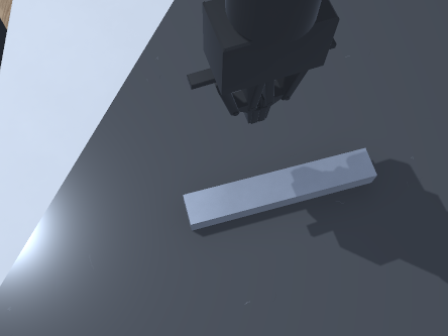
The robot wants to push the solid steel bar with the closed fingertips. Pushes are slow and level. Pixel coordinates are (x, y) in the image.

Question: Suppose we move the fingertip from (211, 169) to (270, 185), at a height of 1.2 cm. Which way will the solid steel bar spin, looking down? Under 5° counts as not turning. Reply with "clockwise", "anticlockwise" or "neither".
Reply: anticlockwise
